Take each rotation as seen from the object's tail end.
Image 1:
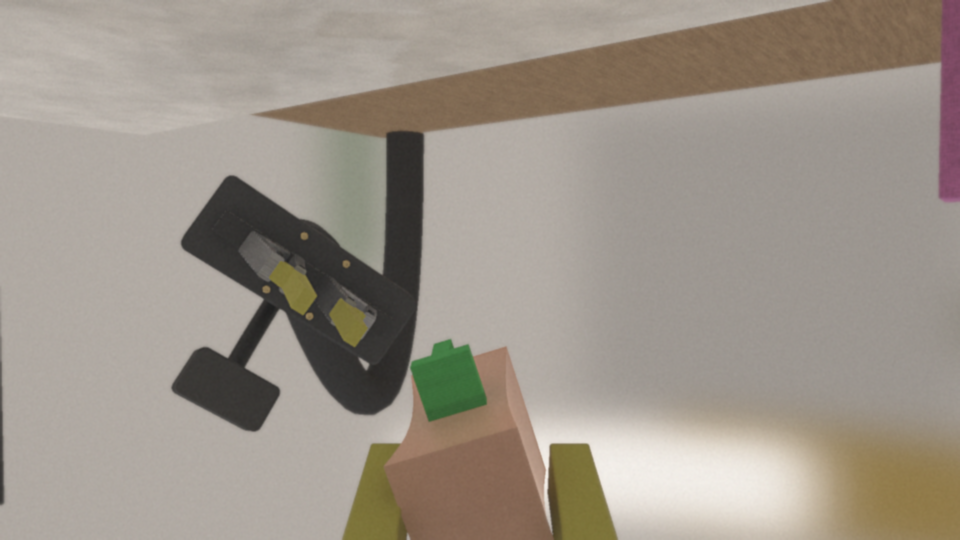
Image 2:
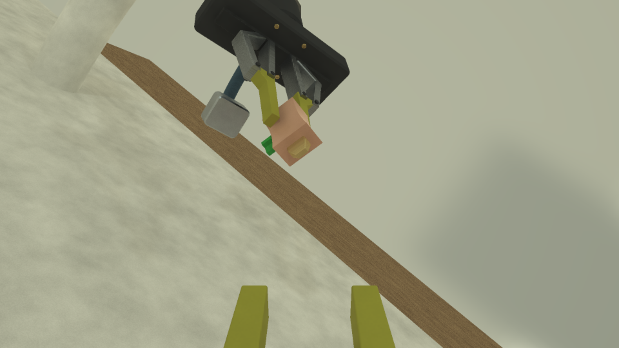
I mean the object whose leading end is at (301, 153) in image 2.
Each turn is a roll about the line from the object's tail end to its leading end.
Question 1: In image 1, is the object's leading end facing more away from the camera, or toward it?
Away
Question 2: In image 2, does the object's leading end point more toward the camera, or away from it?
Toward
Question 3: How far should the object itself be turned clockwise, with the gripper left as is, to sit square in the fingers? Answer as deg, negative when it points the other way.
18
